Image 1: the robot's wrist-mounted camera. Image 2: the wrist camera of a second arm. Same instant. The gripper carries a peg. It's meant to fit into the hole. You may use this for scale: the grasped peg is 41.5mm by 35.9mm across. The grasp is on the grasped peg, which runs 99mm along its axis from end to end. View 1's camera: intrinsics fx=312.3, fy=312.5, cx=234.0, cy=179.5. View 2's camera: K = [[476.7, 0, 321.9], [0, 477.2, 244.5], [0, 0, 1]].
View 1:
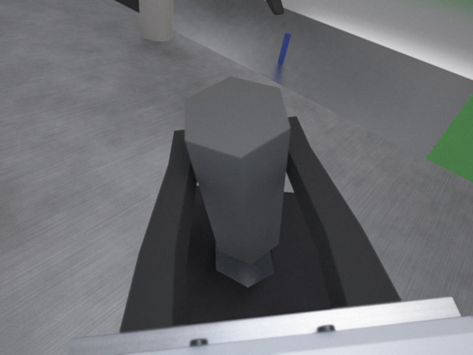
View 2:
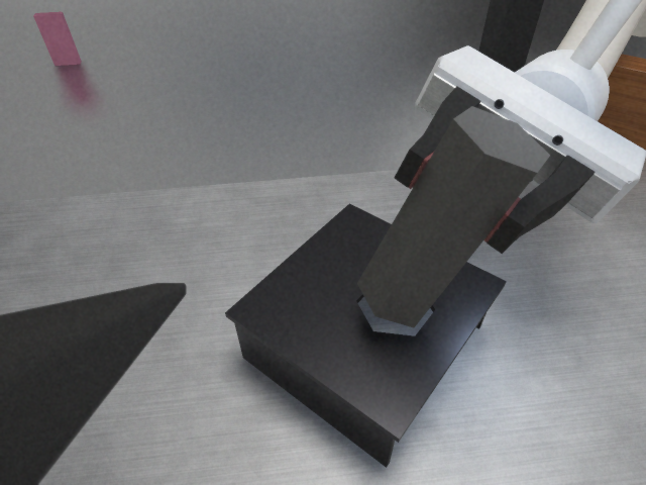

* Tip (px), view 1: [246, 231]
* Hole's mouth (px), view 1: [244, 255]
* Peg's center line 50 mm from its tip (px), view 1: [242, 187]
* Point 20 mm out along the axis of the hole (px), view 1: [251, 236]
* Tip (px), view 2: [394, 294]
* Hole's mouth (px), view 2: [395, 305]
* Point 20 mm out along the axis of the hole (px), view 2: [399, 281]
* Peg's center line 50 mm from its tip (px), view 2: [440, 227]
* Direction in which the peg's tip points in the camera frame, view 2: [-0.31, 0.67, 0.67]
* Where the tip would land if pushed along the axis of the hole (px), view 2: [391, 313]
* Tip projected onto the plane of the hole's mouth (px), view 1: [242, 247]

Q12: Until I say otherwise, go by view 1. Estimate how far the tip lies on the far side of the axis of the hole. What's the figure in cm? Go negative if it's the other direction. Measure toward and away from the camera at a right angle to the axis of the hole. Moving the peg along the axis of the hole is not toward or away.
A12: 0.55

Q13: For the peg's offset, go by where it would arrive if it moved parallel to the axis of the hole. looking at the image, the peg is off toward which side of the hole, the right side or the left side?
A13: the left side

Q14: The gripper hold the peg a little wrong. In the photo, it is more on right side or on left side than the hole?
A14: Left side

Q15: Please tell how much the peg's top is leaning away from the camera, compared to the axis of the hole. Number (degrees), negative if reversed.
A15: -17

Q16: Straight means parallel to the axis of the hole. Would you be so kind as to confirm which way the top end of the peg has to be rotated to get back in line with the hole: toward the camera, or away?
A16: Away

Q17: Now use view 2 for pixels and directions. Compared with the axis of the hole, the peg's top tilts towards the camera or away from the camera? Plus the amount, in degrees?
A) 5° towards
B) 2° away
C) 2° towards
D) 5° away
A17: D

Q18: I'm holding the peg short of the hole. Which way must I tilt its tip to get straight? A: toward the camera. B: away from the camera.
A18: B
